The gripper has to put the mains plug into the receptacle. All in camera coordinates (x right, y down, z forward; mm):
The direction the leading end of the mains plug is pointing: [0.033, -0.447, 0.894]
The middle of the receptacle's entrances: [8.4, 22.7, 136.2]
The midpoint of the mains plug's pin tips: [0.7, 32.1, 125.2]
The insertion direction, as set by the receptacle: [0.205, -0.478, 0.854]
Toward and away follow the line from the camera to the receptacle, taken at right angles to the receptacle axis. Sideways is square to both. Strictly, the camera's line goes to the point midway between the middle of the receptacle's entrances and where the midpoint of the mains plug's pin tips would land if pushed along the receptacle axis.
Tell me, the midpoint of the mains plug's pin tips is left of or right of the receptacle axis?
Left
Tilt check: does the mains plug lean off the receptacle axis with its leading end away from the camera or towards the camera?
Away
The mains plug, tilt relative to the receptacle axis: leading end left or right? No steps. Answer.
Left
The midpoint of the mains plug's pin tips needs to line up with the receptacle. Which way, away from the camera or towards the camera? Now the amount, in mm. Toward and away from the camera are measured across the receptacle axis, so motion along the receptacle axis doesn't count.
Towards, 3.6 mm
